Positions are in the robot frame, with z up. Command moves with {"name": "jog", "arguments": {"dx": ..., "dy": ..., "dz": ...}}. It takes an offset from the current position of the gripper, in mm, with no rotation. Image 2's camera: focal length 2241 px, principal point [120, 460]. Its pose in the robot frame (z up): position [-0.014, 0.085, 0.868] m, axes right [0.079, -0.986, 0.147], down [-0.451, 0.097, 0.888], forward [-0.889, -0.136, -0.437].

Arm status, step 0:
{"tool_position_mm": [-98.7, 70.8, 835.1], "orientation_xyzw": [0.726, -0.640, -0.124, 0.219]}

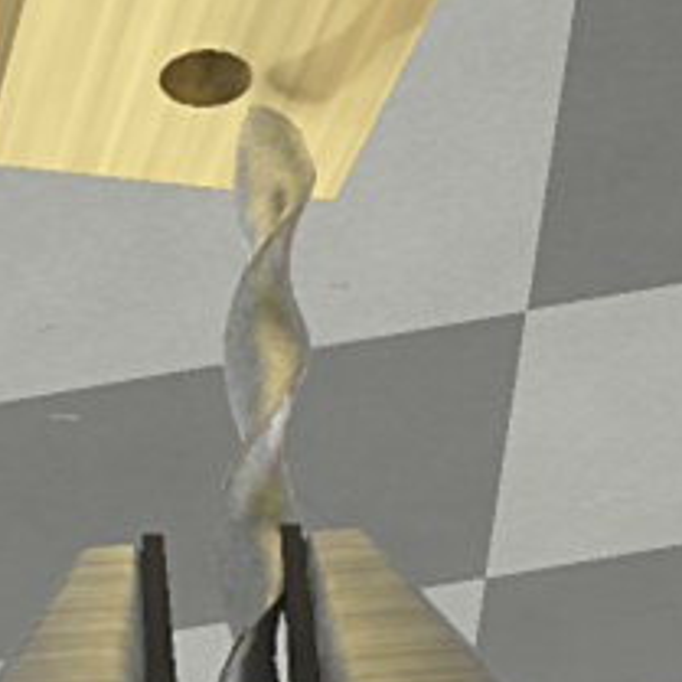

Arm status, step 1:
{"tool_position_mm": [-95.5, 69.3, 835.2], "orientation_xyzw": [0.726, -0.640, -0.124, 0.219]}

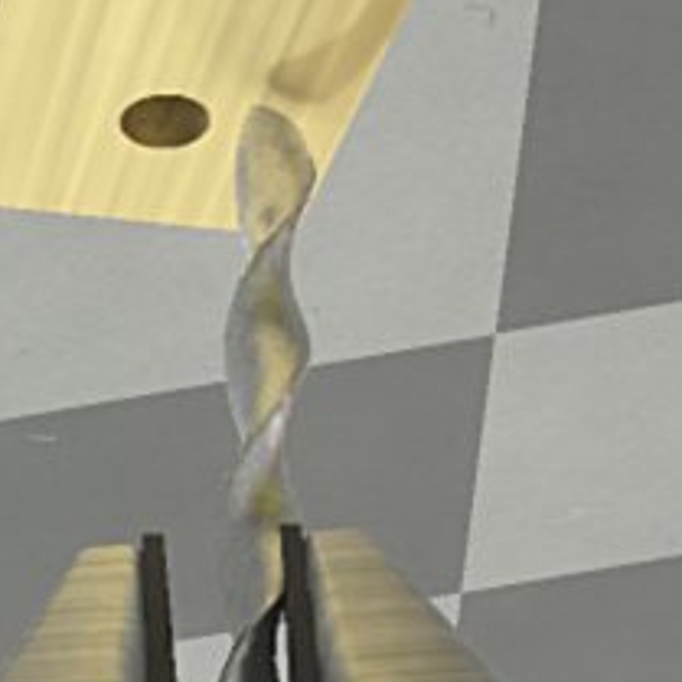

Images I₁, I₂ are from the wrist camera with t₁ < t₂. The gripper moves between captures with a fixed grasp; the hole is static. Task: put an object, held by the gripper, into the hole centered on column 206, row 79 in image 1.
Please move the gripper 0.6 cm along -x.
{"name": "jog", "arguments": {"dx": -6.0, "dy": 0.0, "dz": 0.0}}
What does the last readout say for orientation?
[0.726, -0.640, -0.124, 0.219]
